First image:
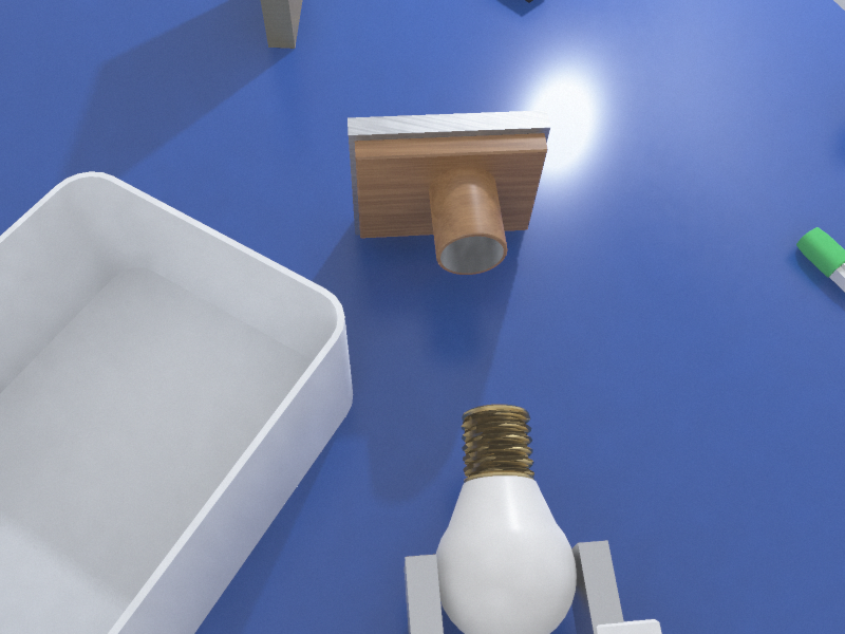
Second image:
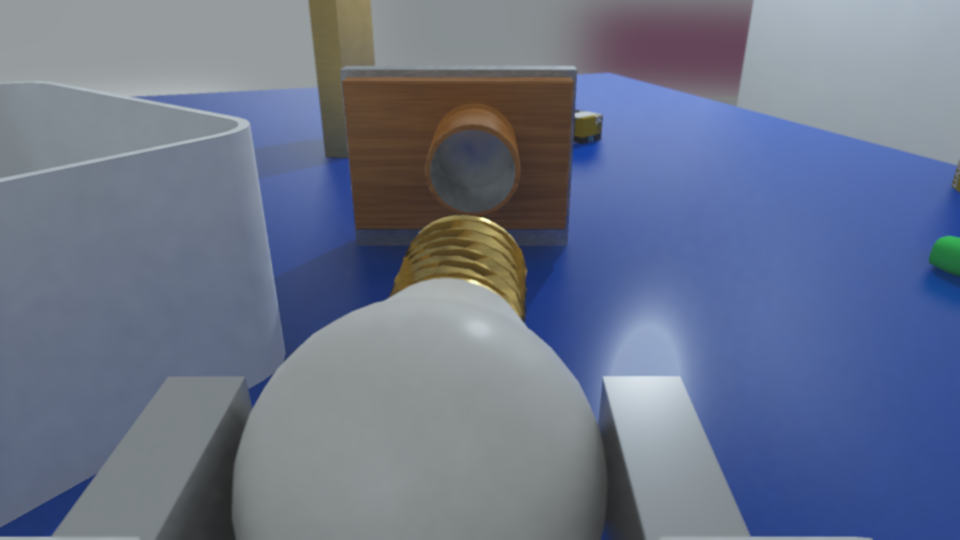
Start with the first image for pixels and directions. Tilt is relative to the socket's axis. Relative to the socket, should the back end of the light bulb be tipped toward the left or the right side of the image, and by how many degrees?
Toward the right side, 5 degrees
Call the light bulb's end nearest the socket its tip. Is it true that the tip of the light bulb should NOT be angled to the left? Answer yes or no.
no
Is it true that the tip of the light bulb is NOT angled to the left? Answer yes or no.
yes
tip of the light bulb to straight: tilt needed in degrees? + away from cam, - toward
+5°
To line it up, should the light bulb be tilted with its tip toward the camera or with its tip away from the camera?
Tilt it 5° with its tip away from the camera.
